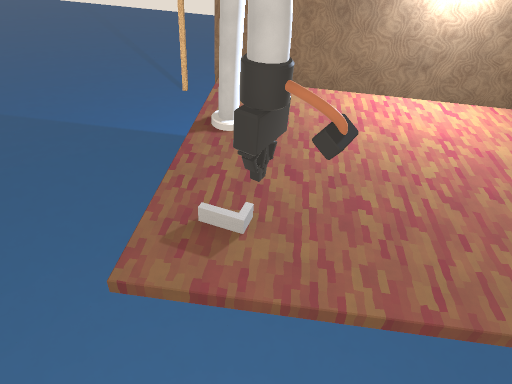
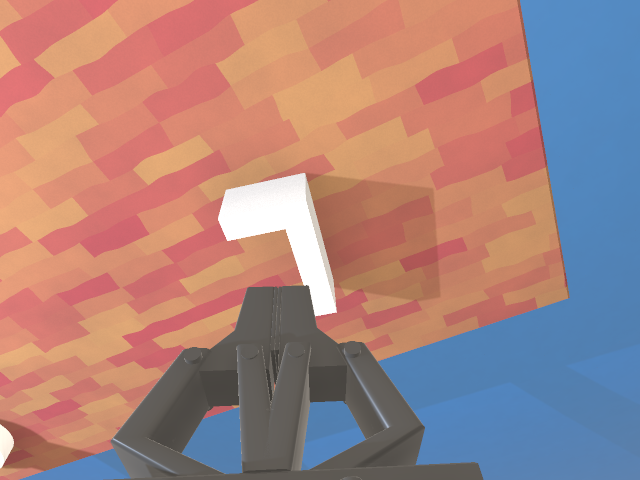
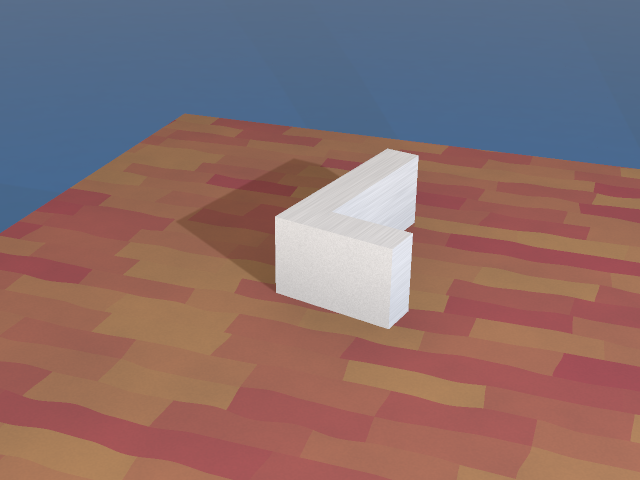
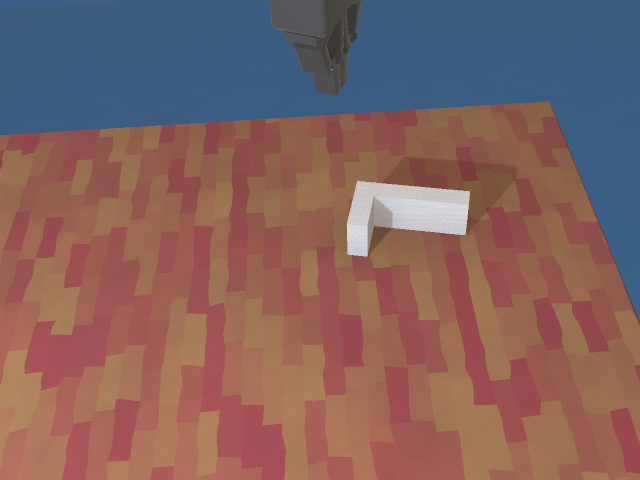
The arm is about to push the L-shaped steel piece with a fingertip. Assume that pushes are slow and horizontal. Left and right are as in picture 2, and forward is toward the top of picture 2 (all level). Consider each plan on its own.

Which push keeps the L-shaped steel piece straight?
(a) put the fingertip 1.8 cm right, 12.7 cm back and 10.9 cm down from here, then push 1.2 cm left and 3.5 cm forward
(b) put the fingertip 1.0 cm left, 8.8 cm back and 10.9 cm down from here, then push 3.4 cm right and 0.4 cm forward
(a)

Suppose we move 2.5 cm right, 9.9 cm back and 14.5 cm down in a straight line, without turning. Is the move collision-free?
No

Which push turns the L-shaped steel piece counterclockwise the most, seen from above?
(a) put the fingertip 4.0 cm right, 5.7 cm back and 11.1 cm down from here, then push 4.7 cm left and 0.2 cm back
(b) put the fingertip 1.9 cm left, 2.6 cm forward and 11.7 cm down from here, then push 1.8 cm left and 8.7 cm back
(b)

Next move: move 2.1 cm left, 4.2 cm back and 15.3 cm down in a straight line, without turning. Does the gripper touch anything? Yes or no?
Yes
